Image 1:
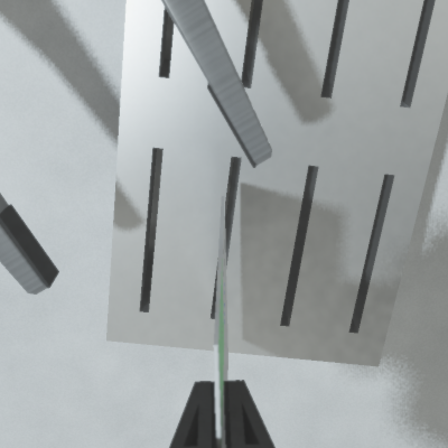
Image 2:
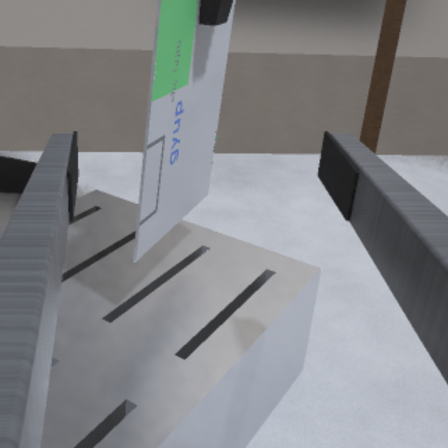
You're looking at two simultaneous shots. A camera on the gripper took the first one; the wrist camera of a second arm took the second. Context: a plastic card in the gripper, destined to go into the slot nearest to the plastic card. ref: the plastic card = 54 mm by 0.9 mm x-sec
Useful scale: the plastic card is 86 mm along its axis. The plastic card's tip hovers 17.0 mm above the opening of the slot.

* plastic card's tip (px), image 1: (225, 280)
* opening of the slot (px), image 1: (225, 242)
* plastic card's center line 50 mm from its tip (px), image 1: (222, 367)
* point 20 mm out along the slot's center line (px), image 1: (226, 267)
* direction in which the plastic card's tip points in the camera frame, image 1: [0.01, -0.45, 0.89]
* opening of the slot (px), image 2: (162, 279)
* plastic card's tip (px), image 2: (174, 224)
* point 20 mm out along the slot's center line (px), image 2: (166, 222)
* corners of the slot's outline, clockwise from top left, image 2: (101, 318), (202, 245), (211, 248), (110, 323)
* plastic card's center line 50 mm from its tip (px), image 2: (194, 65)
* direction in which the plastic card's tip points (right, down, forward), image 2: [-0.07, 0.92, 0.37]
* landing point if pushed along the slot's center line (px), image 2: (170, 272)
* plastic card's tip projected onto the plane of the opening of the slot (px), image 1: (223, 258)
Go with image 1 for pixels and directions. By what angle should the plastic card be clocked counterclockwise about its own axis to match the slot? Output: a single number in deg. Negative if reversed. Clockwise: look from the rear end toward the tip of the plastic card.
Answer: -8
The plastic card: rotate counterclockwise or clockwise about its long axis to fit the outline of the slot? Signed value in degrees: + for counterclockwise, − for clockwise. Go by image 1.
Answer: -8
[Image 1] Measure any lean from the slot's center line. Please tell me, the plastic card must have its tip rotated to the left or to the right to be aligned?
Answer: To the left.
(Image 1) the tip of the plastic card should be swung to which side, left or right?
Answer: left
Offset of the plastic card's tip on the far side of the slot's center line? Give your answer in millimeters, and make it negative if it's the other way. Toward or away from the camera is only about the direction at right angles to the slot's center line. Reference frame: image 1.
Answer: 5.6
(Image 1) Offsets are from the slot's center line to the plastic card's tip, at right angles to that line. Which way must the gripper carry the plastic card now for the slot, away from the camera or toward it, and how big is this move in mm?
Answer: Toward the camera, 5.6 mm.
